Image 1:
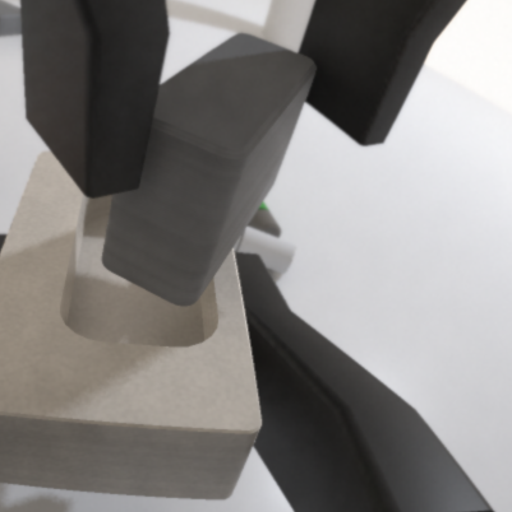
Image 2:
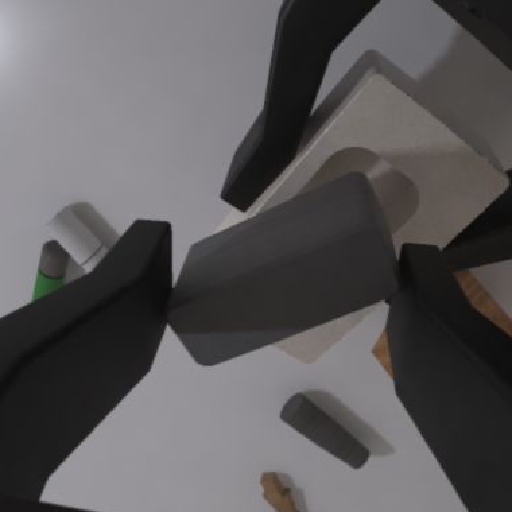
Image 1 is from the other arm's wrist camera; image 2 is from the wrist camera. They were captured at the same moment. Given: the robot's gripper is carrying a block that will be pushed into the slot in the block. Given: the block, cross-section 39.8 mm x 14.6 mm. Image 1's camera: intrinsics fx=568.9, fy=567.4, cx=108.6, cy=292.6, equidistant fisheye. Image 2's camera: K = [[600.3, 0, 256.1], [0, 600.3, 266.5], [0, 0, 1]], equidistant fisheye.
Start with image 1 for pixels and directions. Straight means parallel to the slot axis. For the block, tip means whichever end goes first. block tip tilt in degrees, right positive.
-6.0

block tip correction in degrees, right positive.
6.0

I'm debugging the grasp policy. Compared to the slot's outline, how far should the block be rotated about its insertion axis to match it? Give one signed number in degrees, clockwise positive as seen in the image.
-26.1°

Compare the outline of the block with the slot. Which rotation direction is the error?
Clockwise

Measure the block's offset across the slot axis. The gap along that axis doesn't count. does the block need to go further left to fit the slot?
yes

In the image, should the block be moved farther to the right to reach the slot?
No

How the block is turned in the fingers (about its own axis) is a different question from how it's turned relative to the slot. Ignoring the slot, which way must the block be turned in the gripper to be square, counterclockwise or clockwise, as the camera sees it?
It must be turned clockwise in the gripper.

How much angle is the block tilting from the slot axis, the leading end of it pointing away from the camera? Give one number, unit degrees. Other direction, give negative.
6.4
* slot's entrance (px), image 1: (142, 241)
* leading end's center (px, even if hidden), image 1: (199, 217)
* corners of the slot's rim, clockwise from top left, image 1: (88, 169), (200, 178), (222, 350), (53, 337)
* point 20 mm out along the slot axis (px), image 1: (153, 127)
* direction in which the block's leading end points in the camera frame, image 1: [-0.13, 0.67, 0.73]
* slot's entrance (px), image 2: (318, 243)
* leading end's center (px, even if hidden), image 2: (286, 237)
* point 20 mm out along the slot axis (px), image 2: (318, 305)
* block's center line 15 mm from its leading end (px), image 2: (282, 274)
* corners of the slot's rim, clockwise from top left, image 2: (349, 134), (432, 196), (293, 329), (215, 285)
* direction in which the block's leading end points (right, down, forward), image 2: [0.09, -0.48, 0.87]
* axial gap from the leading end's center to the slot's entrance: 5.6 mm
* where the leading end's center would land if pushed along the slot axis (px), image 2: (287, 221)
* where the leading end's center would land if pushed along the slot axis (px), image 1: (194, 246)
